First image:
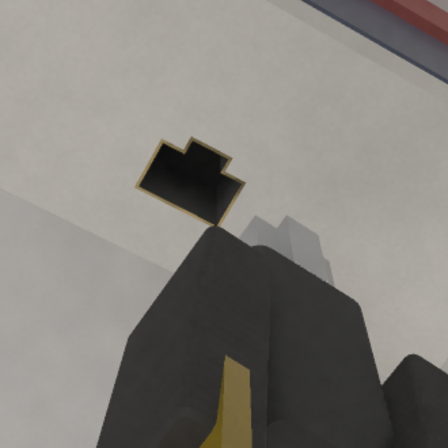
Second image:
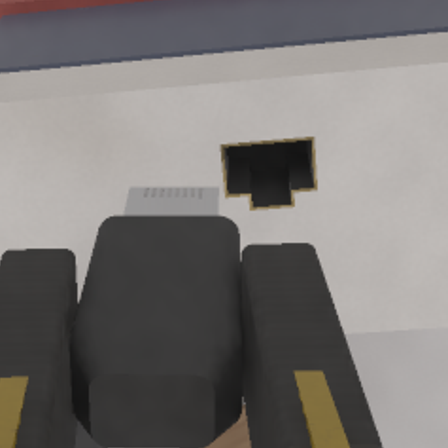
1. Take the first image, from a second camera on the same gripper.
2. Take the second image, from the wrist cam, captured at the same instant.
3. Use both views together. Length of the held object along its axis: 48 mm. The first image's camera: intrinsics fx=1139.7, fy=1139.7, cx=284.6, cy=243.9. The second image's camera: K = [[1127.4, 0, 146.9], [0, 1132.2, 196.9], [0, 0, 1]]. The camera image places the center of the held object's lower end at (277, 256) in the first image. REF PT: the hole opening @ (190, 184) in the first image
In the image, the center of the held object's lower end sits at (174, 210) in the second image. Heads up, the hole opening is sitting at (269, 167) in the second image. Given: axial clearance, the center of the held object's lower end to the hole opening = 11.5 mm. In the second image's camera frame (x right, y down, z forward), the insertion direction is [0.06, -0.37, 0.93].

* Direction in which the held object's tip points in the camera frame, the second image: [0.06, -0.37, 0.93]
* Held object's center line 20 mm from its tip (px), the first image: (286, 328)
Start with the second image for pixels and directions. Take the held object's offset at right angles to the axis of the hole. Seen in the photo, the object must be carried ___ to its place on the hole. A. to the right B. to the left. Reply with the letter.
A
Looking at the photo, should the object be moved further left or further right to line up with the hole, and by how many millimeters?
Further right, 12.7 mm
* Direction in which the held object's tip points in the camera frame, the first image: [-0.06, -0.39, 0.92]
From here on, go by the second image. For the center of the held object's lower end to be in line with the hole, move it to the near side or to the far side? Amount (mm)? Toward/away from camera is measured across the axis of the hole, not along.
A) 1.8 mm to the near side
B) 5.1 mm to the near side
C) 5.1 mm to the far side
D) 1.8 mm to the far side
A
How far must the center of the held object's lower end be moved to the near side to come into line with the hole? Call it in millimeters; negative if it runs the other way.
1.8
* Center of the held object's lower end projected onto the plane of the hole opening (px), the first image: (273, 223)
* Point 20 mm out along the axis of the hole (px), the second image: (274, 223)
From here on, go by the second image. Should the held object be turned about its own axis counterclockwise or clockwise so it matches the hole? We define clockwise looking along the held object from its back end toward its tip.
Counterclockwise
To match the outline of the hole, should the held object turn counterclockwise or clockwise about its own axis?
Counterclockwise
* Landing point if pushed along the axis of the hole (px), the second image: (178, 178)
